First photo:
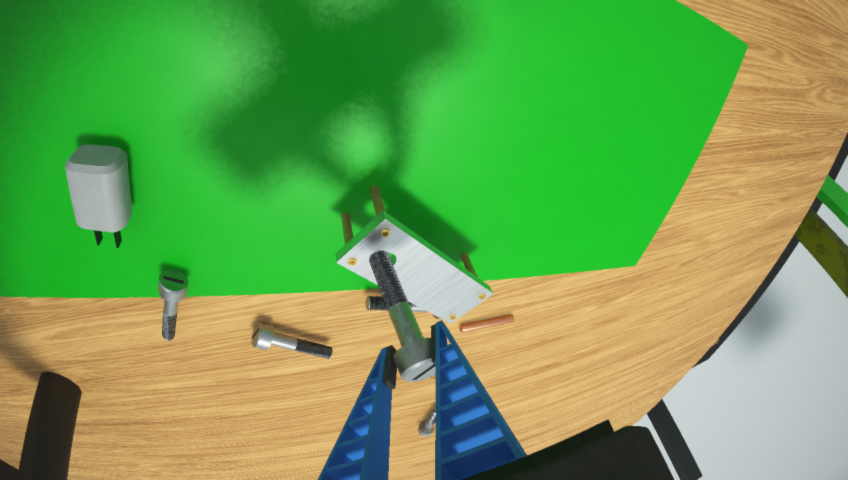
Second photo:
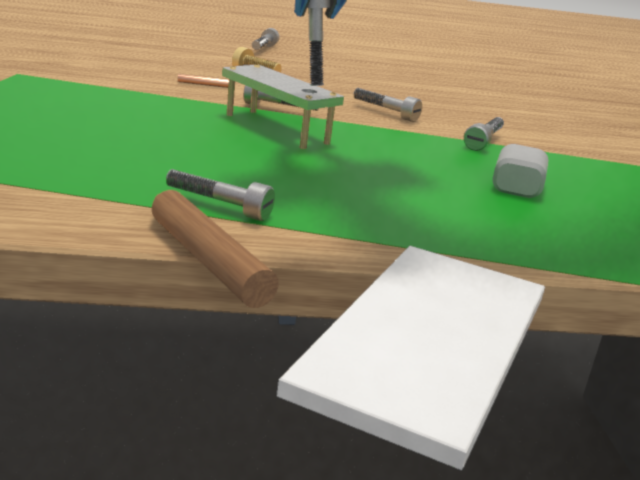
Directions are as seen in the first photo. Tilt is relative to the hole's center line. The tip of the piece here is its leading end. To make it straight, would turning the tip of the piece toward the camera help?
No
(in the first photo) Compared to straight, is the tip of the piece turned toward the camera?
Yes
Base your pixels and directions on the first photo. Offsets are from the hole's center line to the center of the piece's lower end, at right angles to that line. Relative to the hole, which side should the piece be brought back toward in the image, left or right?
Right
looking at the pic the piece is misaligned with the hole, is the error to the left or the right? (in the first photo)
to the left
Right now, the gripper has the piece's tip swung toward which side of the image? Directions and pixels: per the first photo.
Left
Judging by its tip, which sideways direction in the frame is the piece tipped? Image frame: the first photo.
Left
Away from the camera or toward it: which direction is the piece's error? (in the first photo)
Toward the camera.
